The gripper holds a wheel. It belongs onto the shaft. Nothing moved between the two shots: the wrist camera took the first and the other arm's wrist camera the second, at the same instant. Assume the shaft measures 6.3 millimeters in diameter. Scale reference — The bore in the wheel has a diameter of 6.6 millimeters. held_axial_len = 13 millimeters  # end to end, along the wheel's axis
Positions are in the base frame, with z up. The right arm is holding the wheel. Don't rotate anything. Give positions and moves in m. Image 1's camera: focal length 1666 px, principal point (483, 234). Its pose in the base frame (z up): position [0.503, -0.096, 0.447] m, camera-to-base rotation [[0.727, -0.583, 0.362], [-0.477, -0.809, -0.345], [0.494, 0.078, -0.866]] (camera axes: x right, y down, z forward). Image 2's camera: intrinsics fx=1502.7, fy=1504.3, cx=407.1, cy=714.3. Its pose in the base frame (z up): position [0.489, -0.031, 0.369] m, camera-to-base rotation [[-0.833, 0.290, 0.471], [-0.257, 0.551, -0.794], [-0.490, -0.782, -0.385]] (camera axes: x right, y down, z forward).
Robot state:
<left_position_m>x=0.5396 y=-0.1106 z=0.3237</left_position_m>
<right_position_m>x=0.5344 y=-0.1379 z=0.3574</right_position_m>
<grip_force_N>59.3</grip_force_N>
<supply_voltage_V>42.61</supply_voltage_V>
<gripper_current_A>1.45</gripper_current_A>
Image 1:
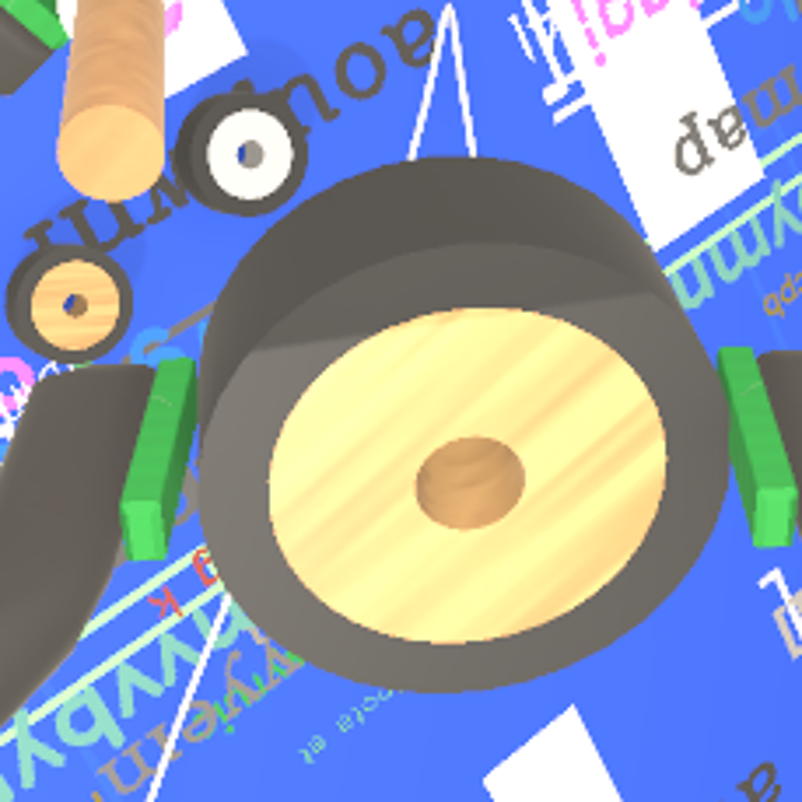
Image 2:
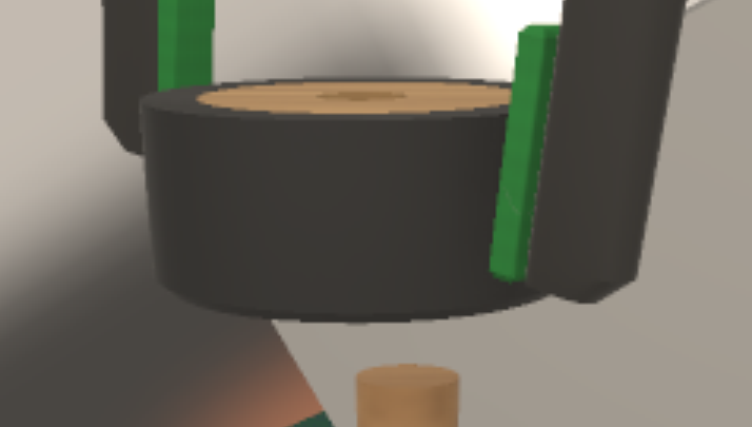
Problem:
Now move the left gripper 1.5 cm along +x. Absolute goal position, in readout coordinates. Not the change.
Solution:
x=0.5546 y=-0.1106 z=0.3237
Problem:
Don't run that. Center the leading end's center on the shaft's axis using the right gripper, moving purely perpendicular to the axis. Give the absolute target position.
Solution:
x=0.5240 y=-0.1143 z=0.3561
